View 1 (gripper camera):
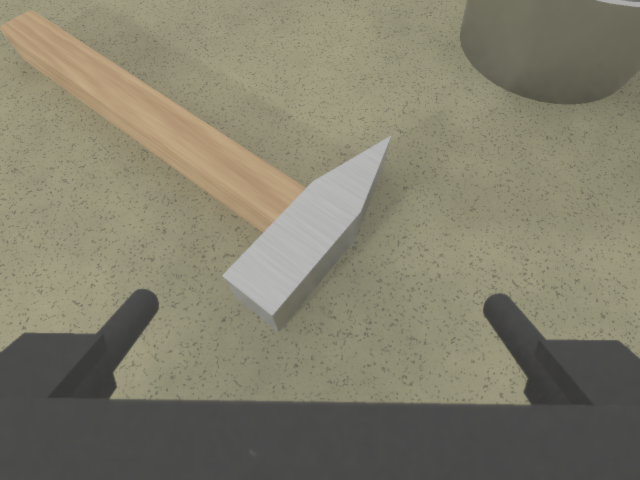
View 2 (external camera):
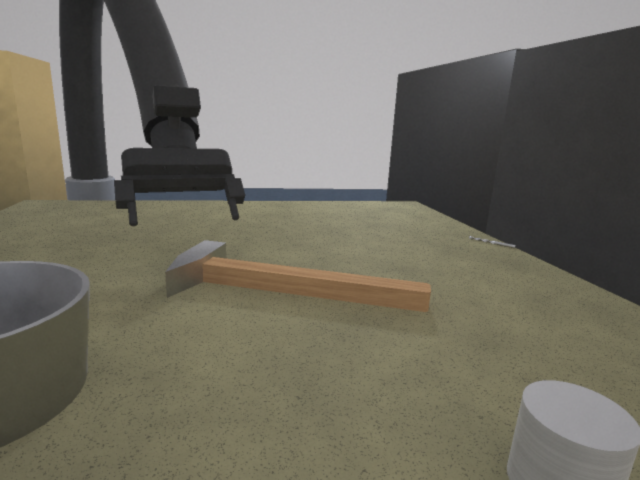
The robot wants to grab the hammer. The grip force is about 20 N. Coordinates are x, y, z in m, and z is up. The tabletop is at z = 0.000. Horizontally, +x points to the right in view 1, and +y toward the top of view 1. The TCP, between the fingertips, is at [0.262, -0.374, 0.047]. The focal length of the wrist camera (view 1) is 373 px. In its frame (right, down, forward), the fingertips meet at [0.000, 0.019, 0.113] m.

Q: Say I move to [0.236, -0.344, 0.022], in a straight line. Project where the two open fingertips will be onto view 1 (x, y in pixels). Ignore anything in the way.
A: [135, 248] and [378, 251]

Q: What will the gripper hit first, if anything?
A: Nothing
